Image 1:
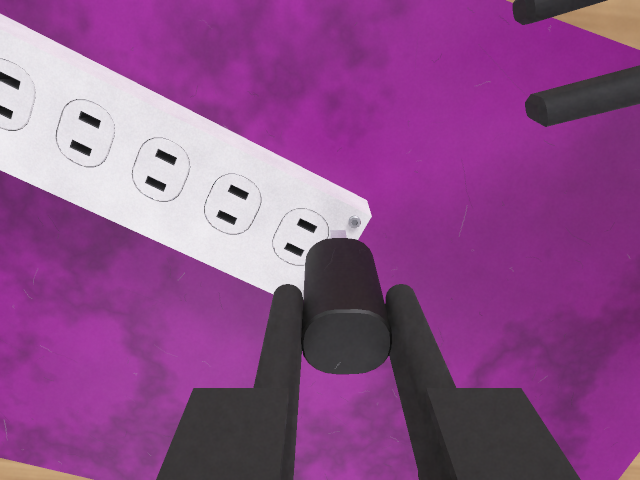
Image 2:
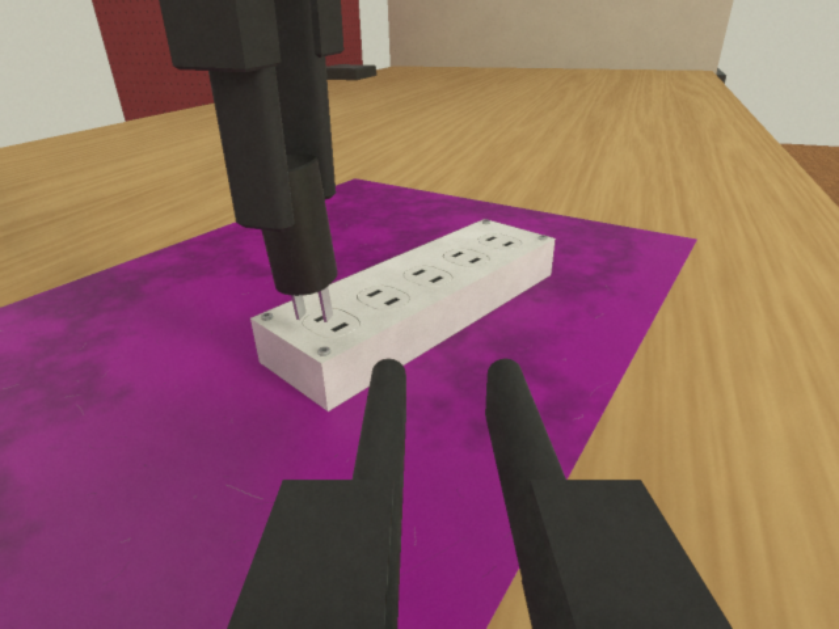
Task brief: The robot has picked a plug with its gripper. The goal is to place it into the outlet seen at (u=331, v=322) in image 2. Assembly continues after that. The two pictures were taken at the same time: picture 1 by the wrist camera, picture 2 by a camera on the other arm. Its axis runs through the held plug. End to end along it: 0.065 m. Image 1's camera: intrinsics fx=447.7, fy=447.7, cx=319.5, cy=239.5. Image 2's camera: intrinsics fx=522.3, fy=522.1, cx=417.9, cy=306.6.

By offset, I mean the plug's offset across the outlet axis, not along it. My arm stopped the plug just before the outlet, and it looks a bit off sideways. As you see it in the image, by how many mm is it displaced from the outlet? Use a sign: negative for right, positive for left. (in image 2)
+7 mm

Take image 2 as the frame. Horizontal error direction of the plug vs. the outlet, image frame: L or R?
L

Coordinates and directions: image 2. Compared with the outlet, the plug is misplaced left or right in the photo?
Left

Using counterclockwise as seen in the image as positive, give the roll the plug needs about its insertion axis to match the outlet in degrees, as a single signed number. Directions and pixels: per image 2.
-27

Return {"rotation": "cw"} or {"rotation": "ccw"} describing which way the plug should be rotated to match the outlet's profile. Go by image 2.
{"rotation": "cw"}

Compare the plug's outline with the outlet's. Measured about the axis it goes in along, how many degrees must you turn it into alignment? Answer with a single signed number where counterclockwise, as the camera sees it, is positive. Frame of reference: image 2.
-27 degrees

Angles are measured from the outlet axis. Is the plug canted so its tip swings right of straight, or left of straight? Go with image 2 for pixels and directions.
Right

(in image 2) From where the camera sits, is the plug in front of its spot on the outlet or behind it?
in front

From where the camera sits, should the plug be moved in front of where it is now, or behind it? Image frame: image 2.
behind

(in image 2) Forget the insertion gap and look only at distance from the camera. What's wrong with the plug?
Too close to the camera.
